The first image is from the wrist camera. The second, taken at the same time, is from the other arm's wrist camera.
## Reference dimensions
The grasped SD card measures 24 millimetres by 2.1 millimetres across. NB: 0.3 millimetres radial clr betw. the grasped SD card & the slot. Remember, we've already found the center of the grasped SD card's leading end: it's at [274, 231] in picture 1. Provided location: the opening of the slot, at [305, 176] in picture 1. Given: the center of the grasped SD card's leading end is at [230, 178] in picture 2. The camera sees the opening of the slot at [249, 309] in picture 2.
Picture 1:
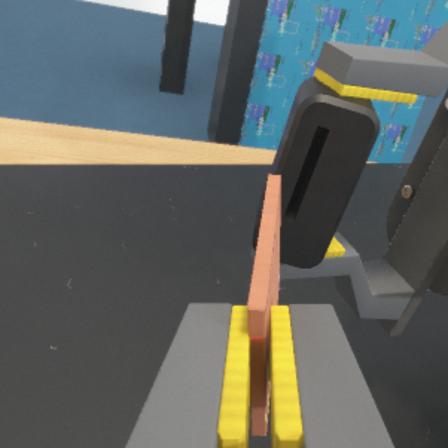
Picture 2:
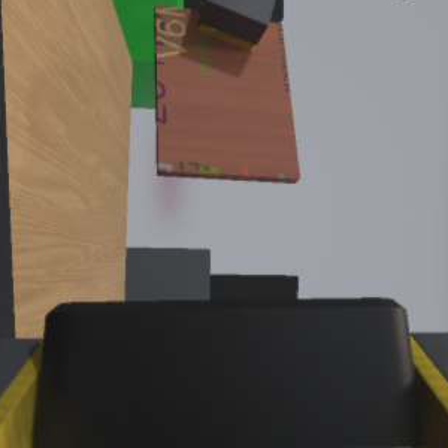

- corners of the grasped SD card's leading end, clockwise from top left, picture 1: [268, 174], [280, 174], [279, 281], [268, 280]
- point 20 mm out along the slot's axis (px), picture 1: [306, 224]
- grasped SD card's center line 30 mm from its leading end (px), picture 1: [259, 365]
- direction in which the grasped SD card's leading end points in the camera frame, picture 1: [0.10, -0.49, 0.86]
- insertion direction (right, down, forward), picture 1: [0.09, -0.45, 0.89]
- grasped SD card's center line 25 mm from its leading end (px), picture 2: [221, 49]
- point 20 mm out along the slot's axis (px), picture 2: [245, 175]
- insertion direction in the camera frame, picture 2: [0.01, 0.95, -0.31]
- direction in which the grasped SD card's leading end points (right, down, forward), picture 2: [0.06, 0.95, -0.31]
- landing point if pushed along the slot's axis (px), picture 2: [233, 314]
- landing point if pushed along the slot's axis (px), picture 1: [279, 178]
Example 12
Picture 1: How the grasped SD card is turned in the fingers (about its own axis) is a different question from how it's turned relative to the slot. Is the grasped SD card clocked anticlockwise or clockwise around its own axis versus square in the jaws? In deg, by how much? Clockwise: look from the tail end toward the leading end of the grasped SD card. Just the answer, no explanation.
anticlockwise, 1 degree
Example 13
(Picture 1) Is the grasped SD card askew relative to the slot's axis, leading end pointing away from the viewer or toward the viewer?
toward
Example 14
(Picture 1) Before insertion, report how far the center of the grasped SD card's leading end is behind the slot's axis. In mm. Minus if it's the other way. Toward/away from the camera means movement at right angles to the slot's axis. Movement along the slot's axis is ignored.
0.5
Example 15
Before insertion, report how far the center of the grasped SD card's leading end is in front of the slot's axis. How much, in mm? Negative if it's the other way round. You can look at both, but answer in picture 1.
-0.5
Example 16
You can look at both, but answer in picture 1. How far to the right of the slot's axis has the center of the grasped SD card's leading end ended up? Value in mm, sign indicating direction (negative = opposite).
-5.8
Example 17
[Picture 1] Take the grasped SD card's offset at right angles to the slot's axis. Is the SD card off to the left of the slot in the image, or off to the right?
It's off to the left.
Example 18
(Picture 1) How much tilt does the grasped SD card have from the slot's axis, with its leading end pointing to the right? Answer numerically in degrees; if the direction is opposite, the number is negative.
1
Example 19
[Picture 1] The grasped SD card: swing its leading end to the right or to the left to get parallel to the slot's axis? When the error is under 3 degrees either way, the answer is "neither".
neither
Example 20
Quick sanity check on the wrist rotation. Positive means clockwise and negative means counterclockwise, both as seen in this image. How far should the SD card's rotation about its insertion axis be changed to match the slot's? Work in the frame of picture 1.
17°
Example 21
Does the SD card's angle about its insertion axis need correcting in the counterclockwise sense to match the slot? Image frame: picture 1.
No.
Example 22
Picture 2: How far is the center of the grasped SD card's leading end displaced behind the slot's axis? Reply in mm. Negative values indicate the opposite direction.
5.4
